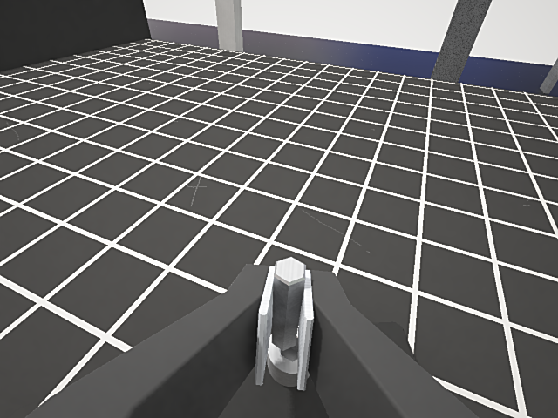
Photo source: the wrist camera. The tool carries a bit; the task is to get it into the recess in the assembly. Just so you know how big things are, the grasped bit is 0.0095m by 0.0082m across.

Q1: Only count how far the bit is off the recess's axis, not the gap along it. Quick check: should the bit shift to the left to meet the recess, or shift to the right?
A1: It should shift to the right.
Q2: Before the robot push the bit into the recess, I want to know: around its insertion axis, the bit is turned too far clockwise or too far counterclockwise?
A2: Too far clockwise
